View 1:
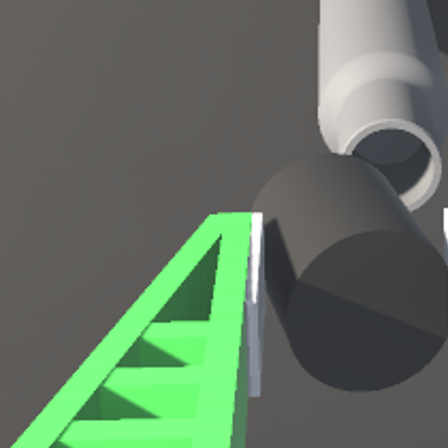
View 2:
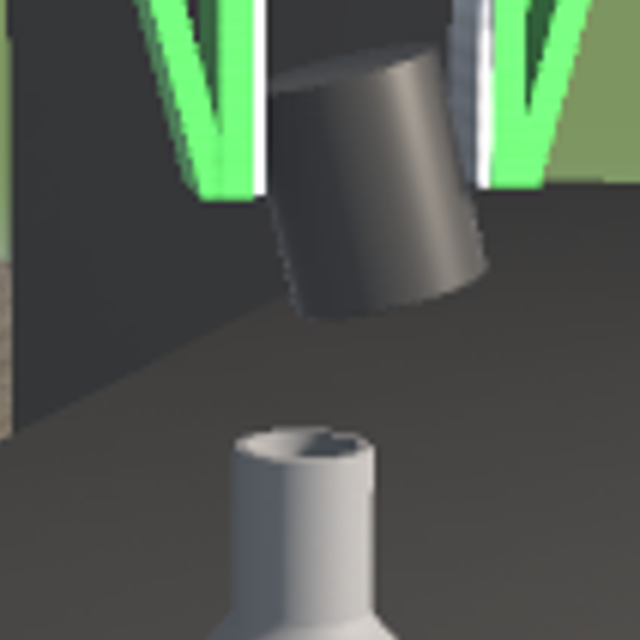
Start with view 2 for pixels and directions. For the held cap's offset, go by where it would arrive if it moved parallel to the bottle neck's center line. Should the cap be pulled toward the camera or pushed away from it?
pulled

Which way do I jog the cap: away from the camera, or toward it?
toward

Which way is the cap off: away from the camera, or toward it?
away

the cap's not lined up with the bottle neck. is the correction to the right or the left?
to the left

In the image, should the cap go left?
Yes

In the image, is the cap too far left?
No

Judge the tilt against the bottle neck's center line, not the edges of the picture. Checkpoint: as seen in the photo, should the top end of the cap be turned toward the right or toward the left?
right

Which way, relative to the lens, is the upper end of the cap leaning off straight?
Toward the lens

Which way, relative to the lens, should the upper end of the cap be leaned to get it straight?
Away from the lens
